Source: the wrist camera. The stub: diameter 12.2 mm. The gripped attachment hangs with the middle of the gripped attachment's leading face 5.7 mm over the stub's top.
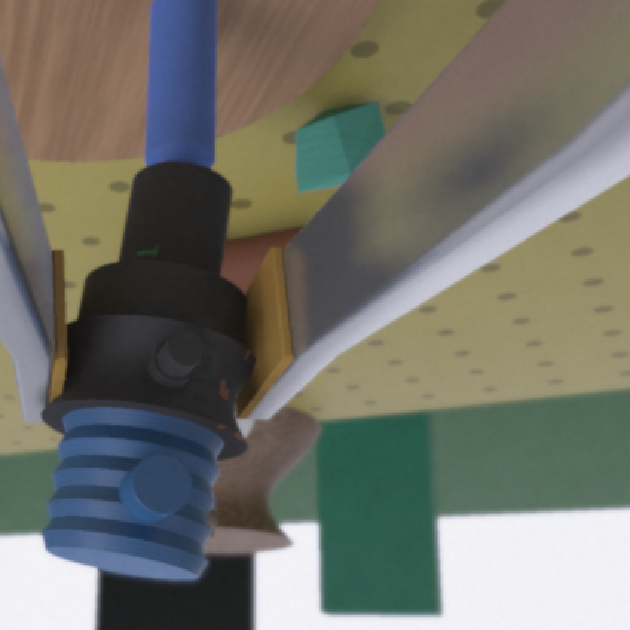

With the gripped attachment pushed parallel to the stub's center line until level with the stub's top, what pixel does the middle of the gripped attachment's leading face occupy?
(183, 157)

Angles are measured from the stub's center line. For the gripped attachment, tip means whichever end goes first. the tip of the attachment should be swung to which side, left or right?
left

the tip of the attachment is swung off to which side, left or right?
right

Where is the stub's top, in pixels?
(179, 170)

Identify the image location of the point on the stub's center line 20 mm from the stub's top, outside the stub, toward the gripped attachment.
(177, 276)

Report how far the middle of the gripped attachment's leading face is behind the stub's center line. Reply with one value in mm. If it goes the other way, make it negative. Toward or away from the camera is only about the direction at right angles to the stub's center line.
-4

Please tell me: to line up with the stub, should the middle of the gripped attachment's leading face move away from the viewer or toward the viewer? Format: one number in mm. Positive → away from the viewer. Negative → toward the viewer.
4

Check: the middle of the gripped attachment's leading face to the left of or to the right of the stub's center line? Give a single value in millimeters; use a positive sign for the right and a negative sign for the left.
1

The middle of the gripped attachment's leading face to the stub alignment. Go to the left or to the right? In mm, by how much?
1 mm left

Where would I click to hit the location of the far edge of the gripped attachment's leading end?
(181, 211)

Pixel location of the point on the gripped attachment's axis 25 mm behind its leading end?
(159, 325)

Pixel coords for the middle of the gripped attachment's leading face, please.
(182, 187)
